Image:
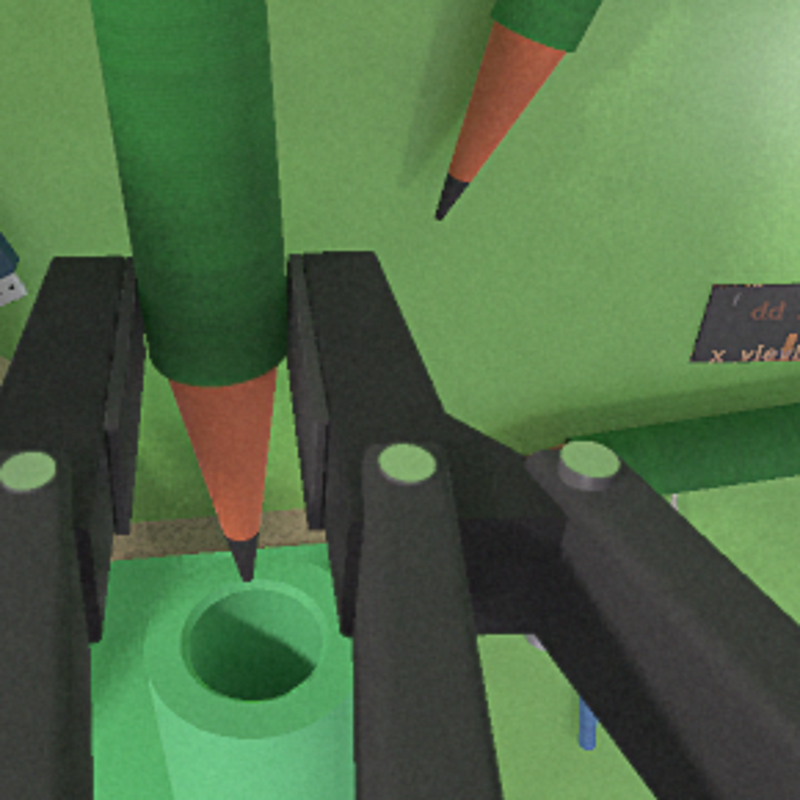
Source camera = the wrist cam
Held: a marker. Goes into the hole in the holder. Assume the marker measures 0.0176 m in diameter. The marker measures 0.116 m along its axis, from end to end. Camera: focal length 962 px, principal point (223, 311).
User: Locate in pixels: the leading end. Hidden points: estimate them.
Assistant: (247, 577)
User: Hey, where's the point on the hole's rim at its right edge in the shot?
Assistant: (321, 628)
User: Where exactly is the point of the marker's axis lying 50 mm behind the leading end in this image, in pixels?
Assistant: (212, 287)
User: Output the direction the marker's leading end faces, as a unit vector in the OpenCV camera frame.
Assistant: [0.10, 0.84, 0.53]
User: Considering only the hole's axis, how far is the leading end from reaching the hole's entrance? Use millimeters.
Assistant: 14.3 mm
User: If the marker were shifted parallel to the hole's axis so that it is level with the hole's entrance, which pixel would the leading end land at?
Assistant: (255, 641)
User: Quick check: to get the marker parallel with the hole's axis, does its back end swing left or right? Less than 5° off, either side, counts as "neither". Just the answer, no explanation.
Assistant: neither
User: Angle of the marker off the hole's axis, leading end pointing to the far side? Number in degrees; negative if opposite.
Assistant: 0
